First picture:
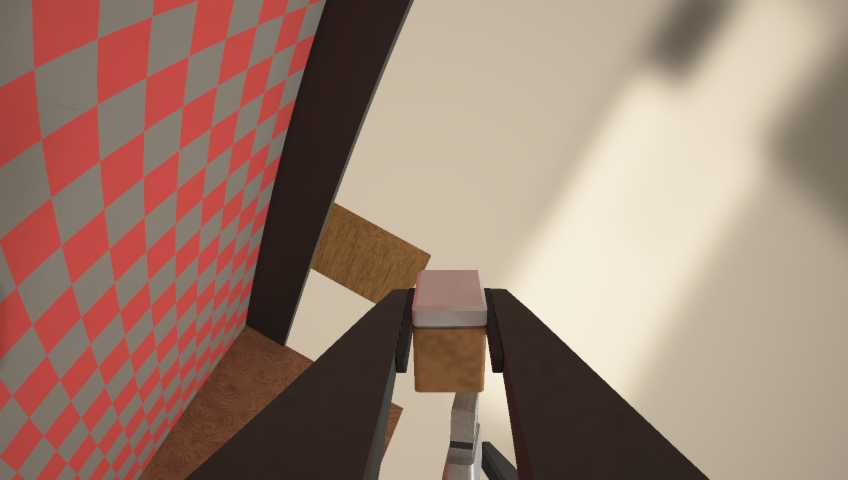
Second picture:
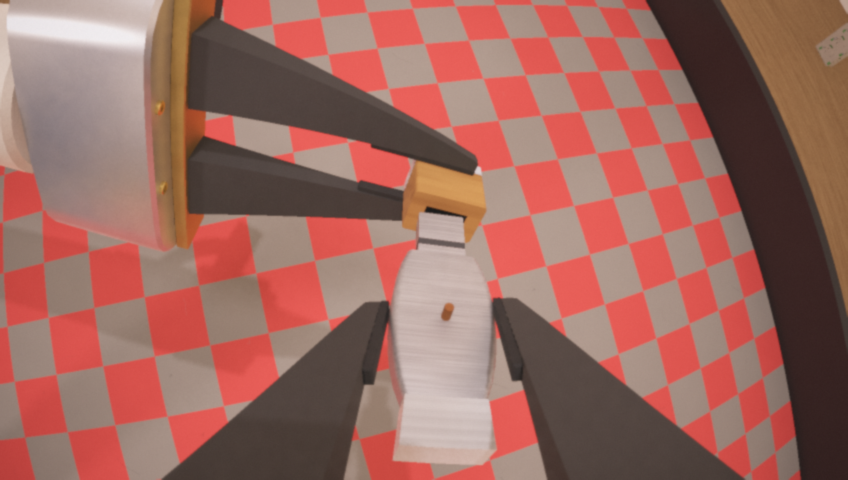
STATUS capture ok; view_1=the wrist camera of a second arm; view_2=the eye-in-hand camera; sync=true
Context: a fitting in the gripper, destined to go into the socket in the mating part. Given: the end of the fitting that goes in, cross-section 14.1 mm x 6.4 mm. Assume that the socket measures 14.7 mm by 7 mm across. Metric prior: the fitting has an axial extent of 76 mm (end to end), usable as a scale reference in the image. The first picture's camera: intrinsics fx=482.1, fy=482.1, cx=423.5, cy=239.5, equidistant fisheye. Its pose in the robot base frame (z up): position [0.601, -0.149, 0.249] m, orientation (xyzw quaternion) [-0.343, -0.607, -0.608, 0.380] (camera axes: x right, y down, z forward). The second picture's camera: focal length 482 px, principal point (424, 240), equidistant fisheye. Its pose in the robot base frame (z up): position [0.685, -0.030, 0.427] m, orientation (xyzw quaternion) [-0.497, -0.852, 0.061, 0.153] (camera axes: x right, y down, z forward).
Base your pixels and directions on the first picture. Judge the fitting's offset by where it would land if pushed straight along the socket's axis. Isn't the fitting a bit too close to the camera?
Yes
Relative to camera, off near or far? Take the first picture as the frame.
Near
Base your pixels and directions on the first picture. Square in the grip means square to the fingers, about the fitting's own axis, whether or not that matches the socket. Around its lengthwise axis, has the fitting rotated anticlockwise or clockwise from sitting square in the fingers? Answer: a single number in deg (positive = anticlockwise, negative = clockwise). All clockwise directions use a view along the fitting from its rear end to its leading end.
-12
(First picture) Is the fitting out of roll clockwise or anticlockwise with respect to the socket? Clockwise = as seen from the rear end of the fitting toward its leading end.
anticlockwise
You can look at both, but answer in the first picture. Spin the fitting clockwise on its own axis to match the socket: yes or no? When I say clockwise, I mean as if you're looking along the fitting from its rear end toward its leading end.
yes
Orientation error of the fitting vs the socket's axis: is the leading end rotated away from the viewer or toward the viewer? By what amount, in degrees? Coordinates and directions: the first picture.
0°
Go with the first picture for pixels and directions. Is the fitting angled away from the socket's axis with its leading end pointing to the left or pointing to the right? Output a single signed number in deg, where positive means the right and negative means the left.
1
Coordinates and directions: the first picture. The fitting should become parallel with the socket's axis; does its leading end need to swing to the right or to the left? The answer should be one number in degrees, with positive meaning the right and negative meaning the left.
-1
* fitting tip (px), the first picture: (466, 395)
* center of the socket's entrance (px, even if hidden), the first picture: (449, 366)
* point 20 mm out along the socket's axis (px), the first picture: (449, 422)
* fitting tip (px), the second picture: (439, 221)
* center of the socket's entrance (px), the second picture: (443, 218)
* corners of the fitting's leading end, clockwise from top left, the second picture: (420, 212), (461, 217), (457, 230), (417, 225)
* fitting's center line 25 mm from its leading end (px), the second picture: (440, 282)
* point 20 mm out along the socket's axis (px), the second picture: (445, 261)
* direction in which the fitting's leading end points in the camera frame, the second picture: [0.01, -0.72, 0.69]
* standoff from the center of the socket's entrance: 7.6 mm
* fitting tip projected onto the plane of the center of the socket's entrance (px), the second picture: (438, 206)
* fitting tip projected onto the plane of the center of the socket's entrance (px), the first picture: (466, 372)
